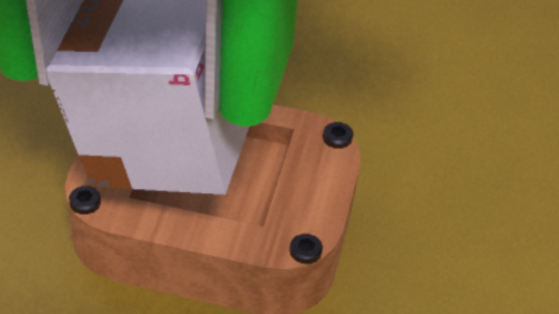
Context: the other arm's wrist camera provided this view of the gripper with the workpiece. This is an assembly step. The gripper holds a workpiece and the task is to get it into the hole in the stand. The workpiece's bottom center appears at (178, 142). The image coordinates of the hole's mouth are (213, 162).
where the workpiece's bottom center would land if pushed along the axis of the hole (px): (178, 188)
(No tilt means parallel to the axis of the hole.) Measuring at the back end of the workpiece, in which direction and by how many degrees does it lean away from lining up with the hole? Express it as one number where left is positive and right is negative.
+12°
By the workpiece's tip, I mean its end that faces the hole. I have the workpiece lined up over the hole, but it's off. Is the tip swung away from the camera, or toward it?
Toward the camera.
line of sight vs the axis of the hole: 43 degrees
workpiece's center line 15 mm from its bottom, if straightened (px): (177, 78)
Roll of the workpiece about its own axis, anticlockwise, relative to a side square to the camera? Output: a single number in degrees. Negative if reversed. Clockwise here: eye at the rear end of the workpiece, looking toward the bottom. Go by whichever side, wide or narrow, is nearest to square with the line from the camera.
-28
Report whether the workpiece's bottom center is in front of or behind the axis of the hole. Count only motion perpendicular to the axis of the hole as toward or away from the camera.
in front
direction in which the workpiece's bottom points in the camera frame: [0.21, 0.62, 0.76]
